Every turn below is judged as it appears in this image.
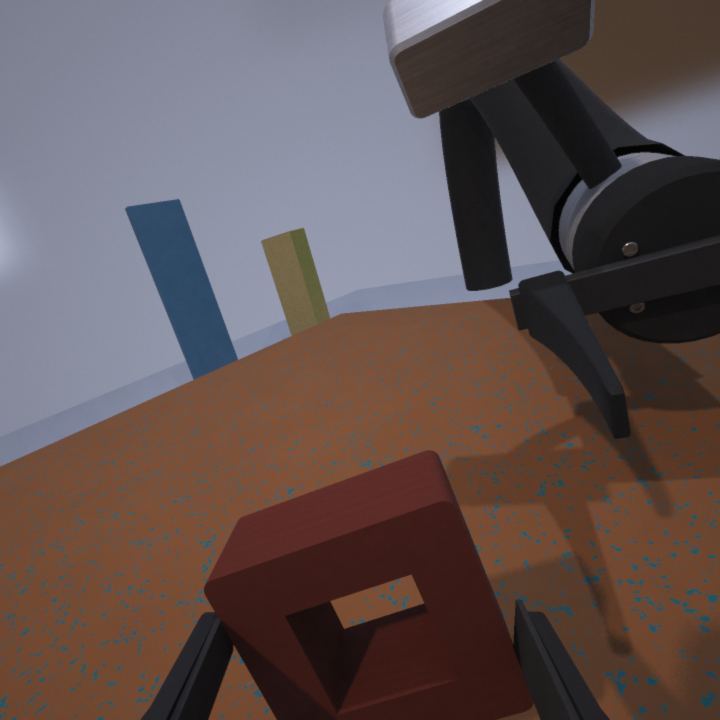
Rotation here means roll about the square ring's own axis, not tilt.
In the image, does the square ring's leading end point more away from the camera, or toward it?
away
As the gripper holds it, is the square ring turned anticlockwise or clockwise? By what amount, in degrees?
anticlockwise, 21°
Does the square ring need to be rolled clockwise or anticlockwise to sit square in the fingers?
clockwise
